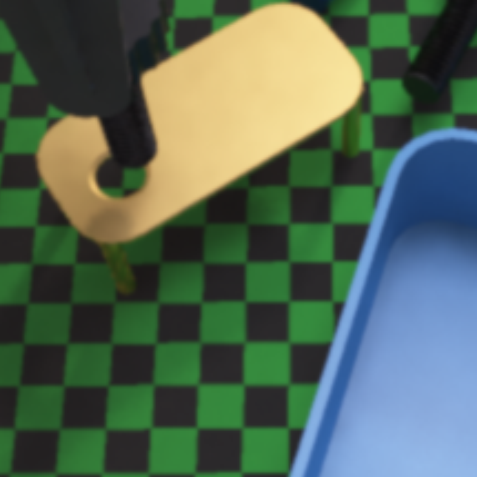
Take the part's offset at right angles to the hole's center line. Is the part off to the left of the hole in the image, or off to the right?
It's off to the right.

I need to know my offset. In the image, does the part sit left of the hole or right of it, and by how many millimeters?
Right of it, 5 mm

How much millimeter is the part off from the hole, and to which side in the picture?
5 mm to the right
